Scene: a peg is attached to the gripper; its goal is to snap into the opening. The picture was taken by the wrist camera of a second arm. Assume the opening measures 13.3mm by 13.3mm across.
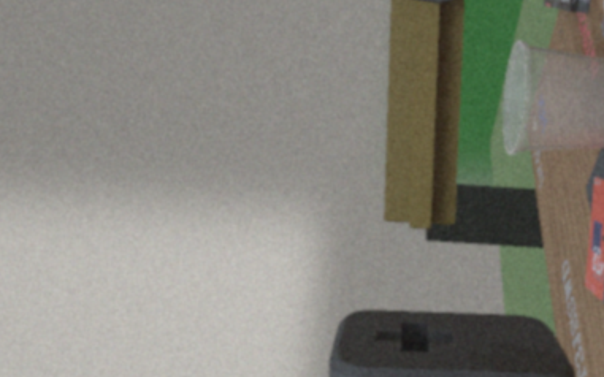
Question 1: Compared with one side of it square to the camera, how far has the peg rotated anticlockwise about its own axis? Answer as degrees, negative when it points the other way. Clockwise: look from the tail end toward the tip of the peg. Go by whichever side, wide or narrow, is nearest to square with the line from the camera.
+2
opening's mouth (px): (415, 335)
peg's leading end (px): (419, 221)
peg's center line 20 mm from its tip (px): (423, 103)
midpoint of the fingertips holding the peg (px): (424, 5)
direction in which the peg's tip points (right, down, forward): [-0.03, 0.99, 0.12]
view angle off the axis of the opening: 68 degrees
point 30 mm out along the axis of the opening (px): (421, 165)
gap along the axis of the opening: 20.4 mm
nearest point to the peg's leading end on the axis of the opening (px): (419, 220)
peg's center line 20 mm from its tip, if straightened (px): (423, 103)
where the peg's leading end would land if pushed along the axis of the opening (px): (414, 337)
